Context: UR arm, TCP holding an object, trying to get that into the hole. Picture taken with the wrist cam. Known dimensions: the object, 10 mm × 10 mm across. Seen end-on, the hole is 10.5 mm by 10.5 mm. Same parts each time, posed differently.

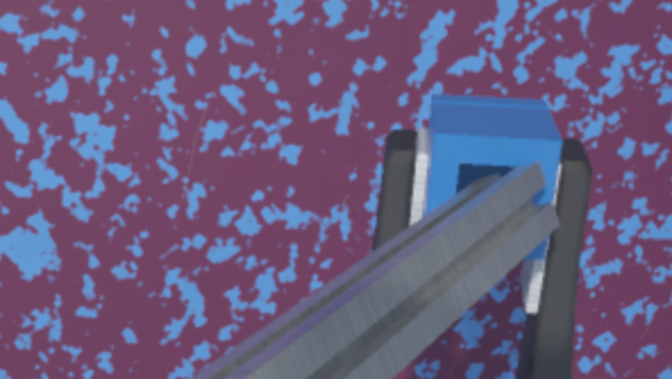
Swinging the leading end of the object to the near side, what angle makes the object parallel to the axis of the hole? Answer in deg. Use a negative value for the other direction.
8
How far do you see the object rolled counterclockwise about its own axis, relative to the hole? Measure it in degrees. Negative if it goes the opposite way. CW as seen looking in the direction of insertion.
26
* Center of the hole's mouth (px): [490, 198]
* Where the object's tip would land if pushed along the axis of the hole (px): [515, 194]
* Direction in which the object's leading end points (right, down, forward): [0.51, -0.37, 0.78]
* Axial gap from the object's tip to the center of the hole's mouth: 4 mm

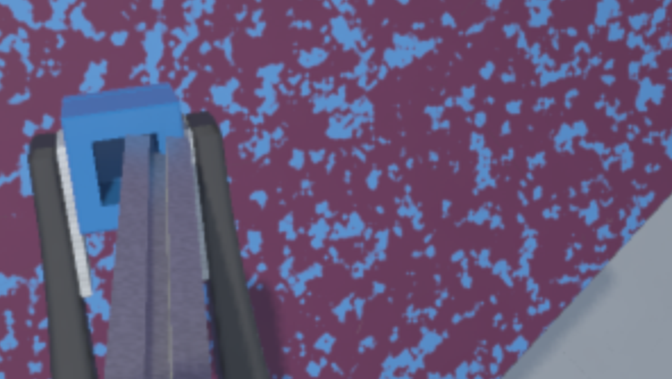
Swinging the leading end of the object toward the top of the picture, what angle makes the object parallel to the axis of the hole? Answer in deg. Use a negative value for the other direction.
-6
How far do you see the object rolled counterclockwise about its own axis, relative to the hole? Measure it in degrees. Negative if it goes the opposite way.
-10
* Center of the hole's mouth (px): [129, 169]
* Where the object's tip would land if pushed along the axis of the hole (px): [155, 165]
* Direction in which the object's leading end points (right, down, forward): [-0.03, -0.45, 0.89]
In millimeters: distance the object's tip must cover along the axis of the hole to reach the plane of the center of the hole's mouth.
Hard to tell from nearly end-on: about 0 to 16 mm. A look from the side would help.
